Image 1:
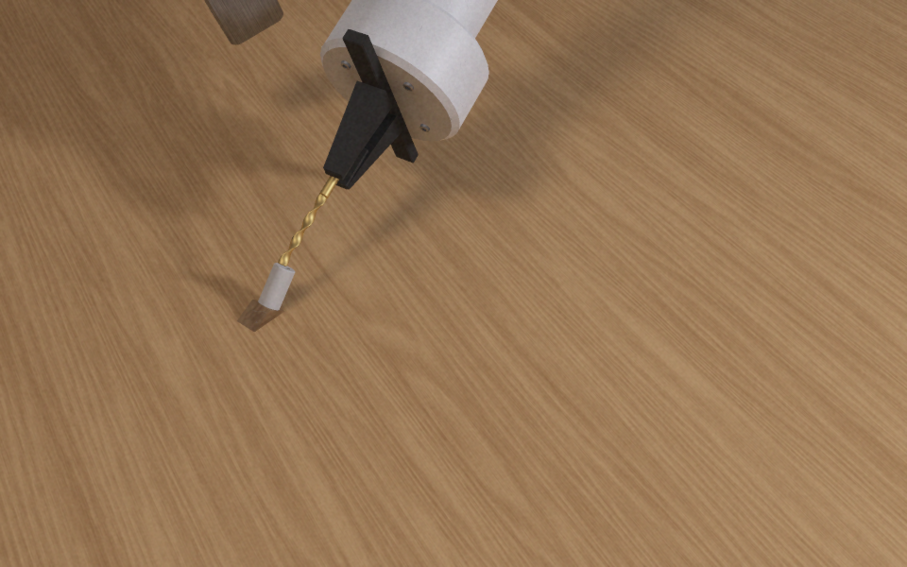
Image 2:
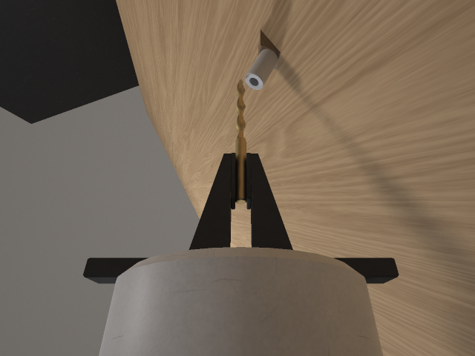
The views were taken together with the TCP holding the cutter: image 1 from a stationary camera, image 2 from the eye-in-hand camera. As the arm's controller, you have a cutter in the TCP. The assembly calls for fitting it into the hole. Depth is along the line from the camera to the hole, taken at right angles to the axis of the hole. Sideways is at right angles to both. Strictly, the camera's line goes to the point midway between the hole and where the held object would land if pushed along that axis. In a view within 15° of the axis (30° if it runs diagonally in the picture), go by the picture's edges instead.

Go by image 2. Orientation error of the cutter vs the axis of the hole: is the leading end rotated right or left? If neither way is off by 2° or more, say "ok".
Left
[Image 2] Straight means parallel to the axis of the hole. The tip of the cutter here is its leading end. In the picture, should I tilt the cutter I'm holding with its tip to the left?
No
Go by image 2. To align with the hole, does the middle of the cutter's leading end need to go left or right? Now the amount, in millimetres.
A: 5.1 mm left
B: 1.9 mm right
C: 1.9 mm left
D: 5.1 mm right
D
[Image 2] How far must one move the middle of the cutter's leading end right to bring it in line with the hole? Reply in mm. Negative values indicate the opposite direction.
5.1
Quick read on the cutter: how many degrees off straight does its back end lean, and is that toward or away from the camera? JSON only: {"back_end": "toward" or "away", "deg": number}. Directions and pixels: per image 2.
{"back_end": "toward", "deg": 15.2}
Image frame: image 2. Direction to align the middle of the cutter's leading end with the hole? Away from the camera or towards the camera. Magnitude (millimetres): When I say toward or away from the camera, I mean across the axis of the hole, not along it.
Towards, 4.0 mm
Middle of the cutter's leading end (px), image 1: (281, 264)
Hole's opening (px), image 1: (284, 267)
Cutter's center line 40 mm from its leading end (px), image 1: (326, 190)
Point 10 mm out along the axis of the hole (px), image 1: (293, 246)
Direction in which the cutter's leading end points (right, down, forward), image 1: [-0.46, 0.84, -0.29]
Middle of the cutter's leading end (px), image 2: (241, 83)
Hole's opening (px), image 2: (254, 81)
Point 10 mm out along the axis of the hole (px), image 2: (245, 95)
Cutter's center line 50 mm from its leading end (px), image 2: (241, 165)
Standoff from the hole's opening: 1.8 mm
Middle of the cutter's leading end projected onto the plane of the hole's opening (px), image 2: (242, 80)
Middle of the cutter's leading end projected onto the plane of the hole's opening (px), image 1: (280, 268)
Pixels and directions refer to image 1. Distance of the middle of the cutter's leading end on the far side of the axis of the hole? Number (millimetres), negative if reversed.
-6.2
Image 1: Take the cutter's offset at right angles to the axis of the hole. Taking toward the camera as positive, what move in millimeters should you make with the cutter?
-6.2 mm
